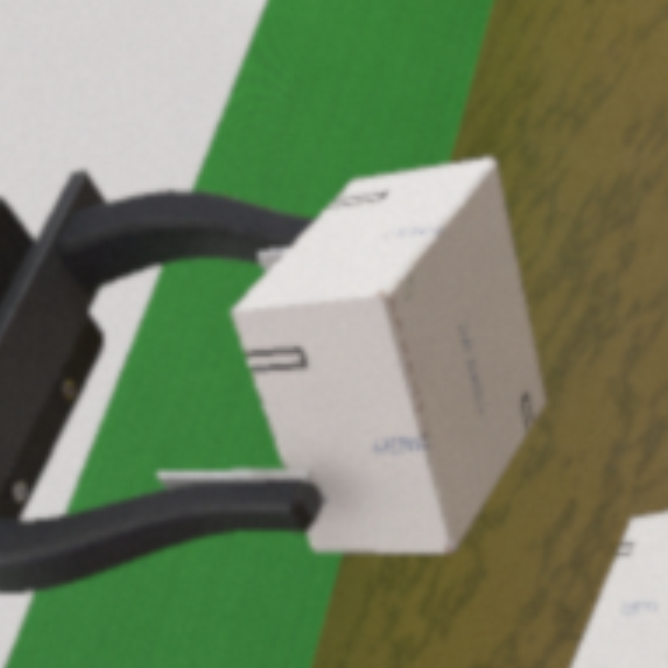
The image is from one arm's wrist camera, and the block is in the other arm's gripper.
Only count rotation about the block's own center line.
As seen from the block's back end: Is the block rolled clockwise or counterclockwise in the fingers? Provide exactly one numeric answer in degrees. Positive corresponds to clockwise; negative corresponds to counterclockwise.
-19
